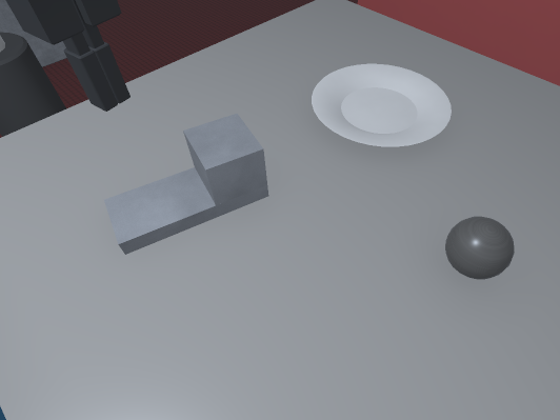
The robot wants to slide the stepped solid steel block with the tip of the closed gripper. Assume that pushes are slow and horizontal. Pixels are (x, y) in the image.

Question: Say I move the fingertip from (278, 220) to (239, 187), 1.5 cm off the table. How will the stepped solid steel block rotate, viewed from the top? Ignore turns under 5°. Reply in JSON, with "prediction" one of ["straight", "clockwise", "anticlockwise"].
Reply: {"prediction": "anticlockwise"}
